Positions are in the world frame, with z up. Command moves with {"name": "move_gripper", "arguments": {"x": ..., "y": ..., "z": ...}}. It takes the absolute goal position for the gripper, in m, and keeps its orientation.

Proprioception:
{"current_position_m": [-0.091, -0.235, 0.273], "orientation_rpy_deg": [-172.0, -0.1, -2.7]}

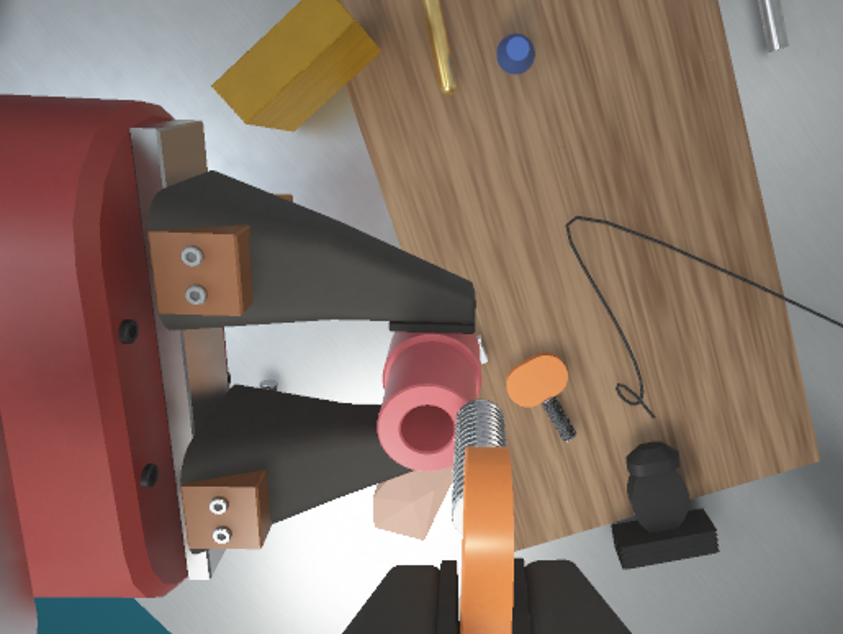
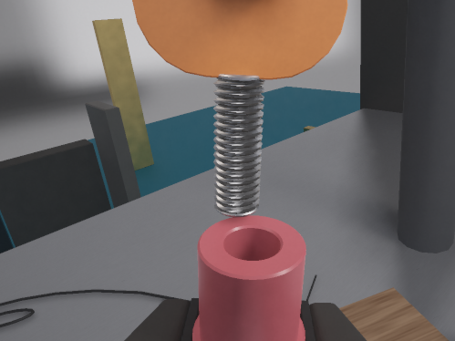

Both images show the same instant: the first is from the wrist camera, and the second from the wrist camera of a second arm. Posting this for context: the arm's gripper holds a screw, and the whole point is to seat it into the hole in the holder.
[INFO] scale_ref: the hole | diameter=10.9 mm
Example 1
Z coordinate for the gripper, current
0.273 m
